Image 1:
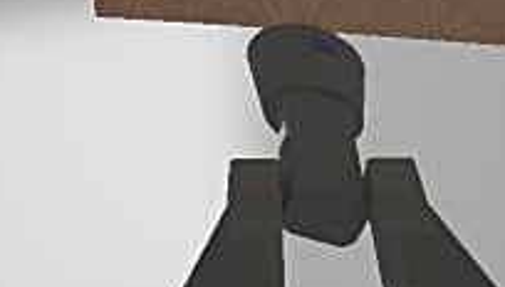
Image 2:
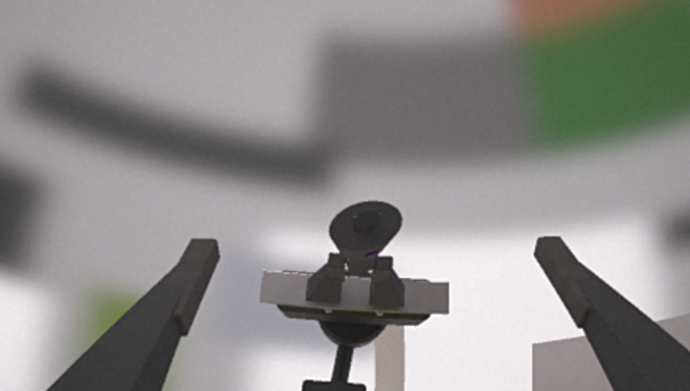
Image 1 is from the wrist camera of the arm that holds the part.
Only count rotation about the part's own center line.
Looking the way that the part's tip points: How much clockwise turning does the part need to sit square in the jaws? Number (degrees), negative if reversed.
-20
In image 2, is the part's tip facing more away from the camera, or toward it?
toward
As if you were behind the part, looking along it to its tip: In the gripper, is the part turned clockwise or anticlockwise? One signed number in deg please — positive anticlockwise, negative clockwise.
-20
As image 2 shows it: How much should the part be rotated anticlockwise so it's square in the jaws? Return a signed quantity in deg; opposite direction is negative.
-20
